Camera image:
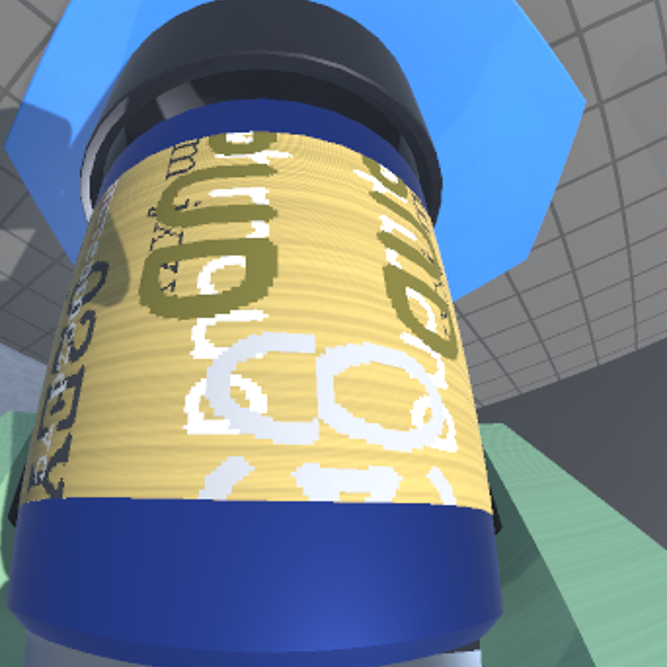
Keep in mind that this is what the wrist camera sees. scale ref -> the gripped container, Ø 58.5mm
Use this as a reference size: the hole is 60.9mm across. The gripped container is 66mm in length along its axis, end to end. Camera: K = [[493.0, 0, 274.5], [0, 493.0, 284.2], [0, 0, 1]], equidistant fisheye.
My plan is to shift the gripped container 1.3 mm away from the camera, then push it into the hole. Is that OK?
Yes. It's already straight, so go ahead.

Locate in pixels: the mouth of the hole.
(260, 218)

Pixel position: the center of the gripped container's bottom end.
(261, 233)

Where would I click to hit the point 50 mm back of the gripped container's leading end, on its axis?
(255, 525)

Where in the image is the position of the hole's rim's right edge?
(416, 225)

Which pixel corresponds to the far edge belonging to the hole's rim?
(257, 309)

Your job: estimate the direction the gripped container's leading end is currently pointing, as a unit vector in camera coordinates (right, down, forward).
[0.00, -0.80, 0.60]

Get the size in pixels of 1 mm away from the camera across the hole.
3.7

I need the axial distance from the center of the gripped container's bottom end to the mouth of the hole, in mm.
4.8 mm

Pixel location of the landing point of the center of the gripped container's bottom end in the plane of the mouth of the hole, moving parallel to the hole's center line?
(261, 214)

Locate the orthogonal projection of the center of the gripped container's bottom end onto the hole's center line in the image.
(259, 238)
